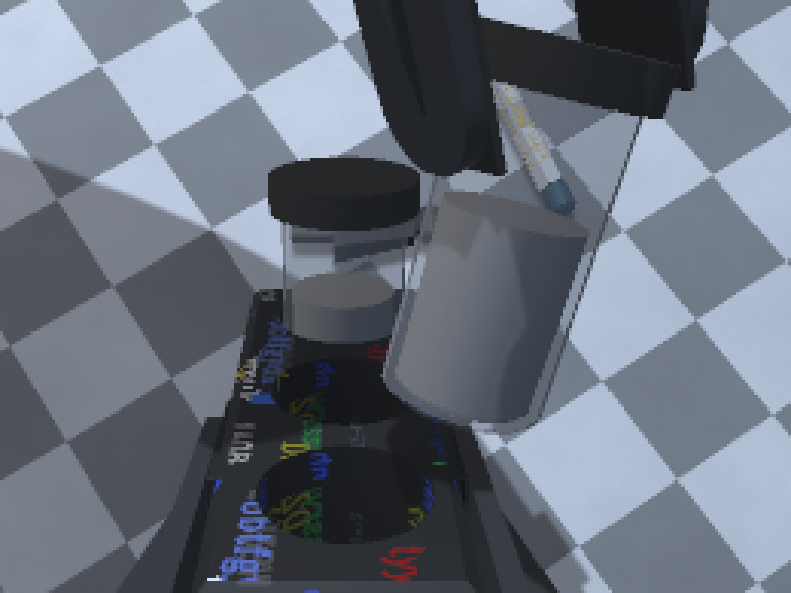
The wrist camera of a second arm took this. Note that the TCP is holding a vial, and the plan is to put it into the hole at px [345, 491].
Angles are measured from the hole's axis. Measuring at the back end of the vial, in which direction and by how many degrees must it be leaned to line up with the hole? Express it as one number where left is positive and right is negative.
+12°
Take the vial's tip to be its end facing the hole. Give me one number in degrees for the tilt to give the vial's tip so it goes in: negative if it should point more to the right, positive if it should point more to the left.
-12°
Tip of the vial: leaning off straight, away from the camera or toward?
Toward
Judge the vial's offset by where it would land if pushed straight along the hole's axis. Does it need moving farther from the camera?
No.
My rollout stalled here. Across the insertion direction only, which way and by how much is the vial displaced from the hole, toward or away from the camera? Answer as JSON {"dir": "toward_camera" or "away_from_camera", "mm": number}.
{"dir": "away_from_camera", "mm": 11.5}
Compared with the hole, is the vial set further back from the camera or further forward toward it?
Further back
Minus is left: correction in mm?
-16.2 mm
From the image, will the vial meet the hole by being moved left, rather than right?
Yes
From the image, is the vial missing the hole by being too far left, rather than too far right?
No
